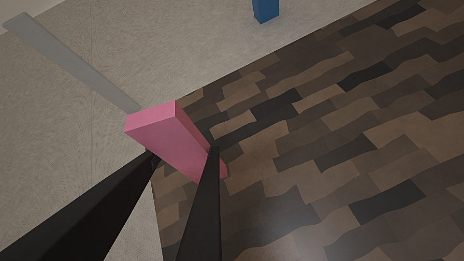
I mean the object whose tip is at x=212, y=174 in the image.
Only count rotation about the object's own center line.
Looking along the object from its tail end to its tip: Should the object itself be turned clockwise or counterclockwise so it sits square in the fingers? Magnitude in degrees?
10.4° clockwise

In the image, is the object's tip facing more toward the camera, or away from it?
Away

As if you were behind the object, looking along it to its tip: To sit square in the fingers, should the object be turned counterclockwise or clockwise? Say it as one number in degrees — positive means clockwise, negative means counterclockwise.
+10.4

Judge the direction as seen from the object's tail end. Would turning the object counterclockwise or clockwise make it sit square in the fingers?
Clockwise
